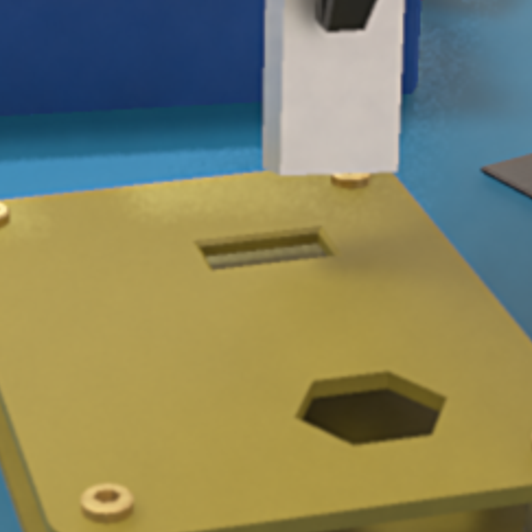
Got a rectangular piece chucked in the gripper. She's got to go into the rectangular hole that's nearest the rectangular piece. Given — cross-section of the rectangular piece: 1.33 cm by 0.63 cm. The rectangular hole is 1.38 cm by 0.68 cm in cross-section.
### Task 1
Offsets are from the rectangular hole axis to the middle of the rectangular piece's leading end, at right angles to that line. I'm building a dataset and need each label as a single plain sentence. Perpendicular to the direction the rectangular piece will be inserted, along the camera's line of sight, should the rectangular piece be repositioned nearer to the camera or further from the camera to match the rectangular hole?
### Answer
It should be repositioned nearer to the camera.

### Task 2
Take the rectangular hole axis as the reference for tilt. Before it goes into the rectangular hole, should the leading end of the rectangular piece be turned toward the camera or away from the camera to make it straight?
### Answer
away

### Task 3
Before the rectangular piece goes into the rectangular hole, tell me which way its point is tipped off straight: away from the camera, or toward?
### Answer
Toward

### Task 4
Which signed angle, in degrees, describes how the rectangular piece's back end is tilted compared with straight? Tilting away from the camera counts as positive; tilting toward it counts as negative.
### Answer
+16°

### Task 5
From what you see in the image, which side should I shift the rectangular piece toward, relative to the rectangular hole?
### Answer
The left

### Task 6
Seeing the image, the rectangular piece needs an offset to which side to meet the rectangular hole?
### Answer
The left
